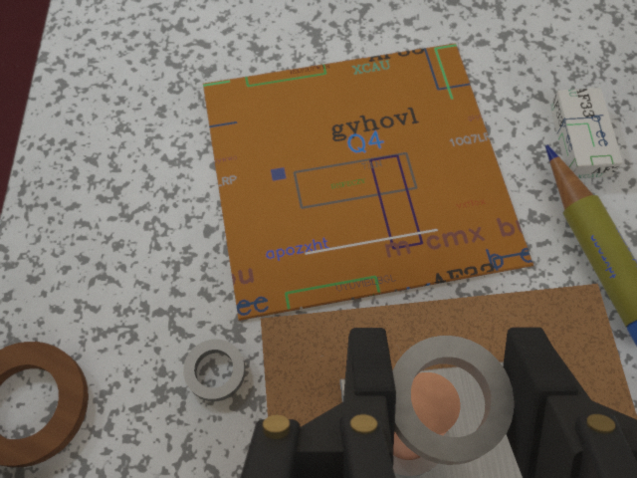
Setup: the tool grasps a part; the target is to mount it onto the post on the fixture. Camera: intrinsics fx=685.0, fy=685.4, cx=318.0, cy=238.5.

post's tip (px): (428, 403)
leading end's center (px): (446, 402)
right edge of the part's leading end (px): (506, 402)
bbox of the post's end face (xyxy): [397, 372, 460, 435]
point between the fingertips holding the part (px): (443, 371)
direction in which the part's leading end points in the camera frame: [0.00, 0.42, 0.91]
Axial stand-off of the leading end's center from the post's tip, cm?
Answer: Hard to tell when looking along the axis: roughly 1.50 to 3.50 cm. A side view would settle it.
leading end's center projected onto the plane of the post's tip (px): (428, 423)
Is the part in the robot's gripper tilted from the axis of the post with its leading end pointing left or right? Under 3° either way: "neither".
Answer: neither
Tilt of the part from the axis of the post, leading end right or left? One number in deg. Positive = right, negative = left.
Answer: 0
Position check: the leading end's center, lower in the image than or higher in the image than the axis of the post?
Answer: lower
